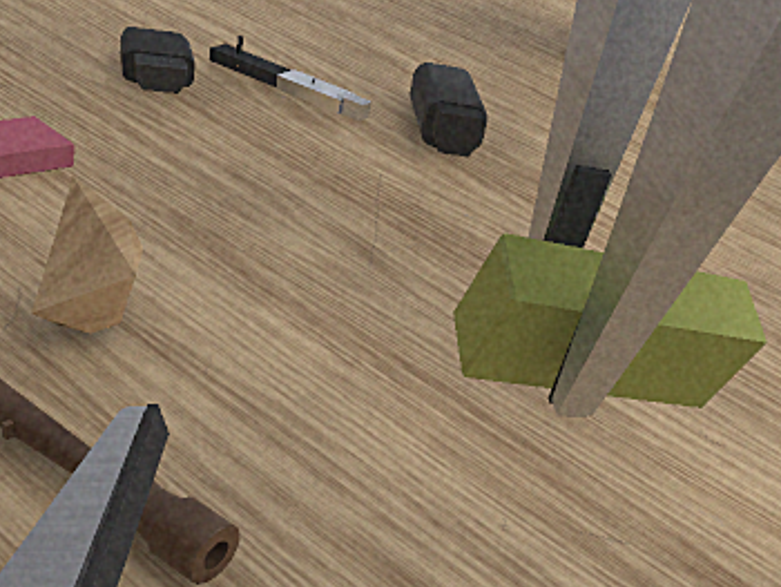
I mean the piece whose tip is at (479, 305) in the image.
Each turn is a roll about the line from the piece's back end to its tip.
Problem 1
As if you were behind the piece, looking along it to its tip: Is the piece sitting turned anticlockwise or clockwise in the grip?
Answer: anticlockwise
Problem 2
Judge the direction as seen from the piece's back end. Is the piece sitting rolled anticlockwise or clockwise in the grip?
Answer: anticlockwise
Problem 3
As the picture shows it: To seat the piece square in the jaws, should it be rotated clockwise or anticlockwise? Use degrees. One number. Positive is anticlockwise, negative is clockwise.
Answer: 16
